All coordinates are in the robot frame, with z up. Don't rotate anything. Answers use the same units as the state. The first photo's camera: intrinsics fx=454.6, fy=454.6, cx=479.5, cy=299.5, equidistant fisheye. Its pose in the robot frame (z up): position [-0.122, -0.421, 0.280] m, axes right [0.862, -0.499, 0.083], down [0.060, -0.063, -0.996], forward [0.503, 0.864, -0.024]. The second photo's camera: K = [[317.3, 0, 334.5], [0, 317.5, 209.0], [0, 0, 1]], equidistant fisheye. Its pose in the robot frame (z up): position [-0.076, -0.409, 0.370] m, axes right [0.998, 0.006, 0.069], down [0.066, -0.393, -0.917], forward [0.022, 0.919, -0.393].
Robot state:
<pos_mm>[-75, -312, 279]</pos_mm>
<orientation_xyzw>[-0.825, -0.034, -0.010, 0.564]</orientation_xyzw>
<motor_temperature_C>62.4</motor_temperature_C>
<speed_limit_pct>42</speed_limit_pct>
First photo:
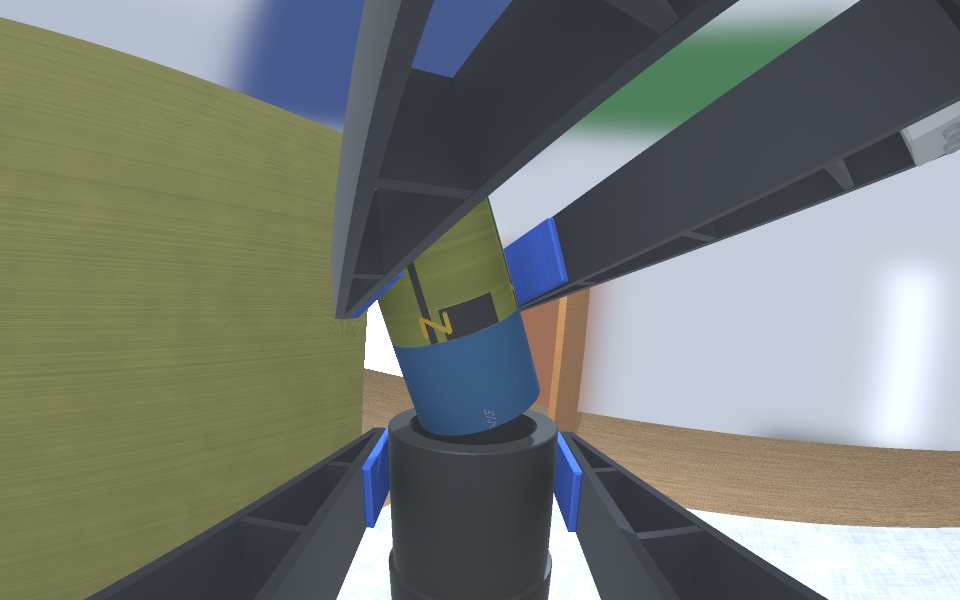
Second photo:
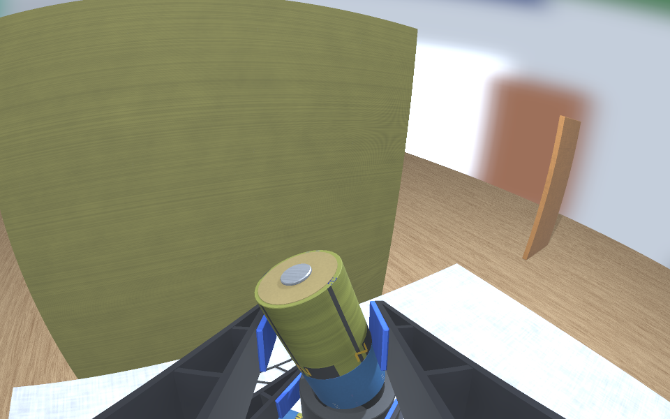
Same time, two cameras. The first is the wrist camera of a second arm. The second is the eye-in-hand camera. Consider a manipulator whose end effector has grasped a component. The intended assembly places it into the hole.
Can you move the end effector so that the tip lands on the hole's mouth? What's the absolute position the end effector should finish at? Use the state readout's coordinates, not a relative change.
[-75, -310, 273]

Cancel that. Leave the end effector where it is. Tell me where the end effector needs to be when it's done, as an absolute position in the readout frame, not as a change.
[-75, -312, 279]
